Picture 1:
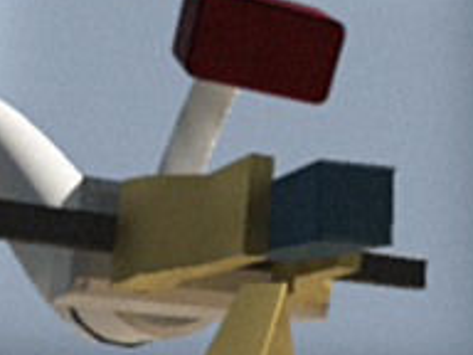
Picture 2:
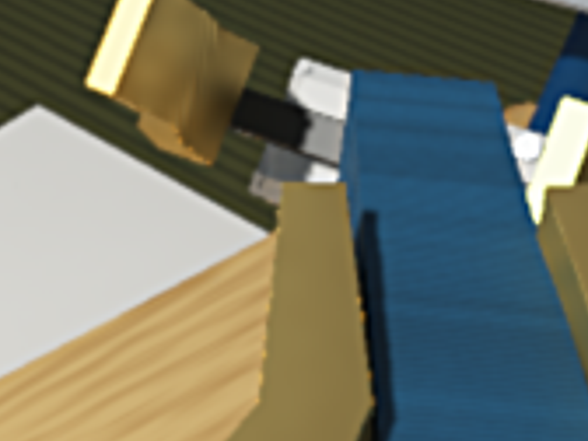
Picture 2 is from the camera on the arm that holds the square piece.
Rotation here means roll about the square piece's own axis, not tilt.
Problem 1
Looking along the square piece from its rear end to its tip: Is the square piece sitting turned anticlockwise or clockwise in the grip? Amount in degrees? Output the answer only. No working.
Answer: clockwise, 4 degrees
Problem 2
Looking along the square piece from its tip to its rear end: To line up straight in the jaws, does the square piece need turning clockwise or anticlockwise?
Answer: clockwise
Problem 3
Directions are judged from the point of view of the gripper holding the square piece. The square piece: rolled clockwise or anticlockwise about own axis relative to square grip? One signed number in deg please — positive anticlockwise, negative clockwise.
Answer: -4
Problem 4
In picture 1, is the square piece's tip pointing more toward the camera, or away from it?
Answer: toward
